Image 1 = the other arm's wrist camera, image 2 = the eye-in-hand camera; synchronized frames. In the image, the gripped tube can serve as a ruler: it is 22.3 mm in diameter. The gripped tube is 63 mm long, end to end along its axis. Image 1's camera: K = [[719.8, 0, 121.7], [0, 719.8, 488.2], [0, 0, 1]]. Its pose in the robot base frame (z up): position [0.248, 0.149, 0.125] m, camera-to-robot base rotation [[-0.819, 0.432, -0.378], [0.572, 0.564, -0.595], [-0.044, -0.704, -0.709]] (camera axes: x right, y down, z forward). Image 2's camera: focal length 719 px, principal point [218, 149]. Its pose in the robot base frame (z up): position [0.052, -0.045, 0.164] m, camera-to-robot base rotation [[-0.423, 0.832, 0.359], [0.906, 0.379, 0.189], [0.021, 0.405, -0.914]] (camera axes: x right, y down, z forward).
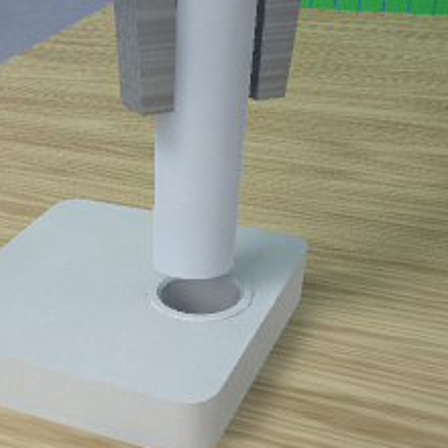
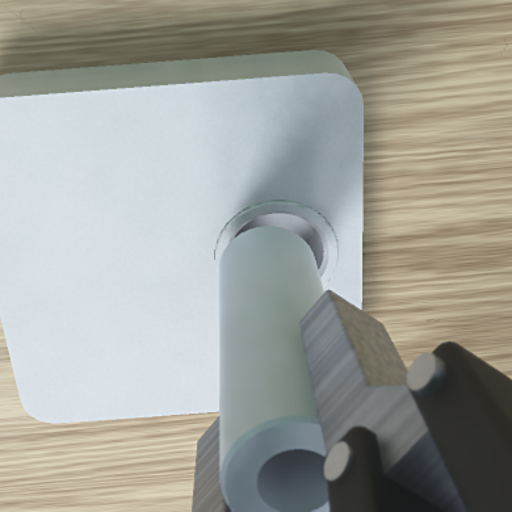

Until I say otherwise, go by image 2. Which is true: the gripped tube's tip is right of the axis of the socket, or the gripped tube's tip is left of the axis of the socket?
Left
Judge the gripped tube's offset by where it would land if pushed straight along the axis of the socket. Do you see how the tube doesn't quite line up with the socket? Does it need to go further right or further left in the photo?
It needs to go further right.
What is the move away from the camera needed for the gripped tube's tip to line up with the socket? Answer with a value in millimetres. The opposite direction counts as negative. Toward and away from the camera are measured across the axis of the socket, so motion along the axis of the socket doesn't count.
1.7
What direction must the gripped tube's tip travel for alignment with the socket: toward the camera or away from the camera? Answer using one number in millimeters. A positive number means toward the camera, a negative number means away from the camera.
-1.7
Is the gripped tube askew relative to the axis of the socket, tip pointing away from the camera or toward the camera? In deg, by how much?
Away, 5°
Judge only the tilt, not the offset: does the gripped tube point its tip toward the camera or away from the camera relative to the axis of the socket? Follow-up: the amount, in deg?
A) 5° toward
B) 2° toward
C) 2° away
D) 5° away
D
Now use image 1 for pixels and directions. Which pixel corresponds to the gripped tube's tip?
[193, 262]
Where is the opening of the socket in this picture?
[200, 290]
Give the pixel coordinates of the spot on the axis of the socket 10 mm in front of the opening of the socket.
[201, 257]
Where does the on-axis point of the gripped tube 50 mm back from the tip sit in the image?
[204, 55]
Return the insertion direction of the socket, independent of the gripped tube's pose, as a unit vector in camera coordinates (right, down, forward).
[0.04, 0.70, 0.71]
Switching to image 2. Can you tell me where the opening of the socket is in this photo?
[277, 257]
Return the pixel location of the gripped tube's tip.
[267, 270]
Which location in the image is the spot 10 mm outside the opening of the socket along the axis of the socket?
[281, 281]
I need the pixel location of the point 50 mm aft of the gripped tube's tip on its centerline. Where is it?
[288, 419]
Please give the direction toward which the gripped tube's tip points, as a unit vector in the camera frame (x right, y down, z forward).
[0.00, -0.32, 0.95]
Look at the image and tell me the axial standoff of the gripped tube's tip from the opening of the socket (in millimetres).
7.5 mm
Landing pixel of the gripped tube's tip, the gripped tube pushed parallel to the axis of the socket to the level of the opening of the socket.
[264, 253]
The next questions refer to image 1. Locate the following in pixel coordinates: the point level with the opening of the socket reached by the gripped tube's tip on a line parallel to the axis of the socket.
[192, 286]
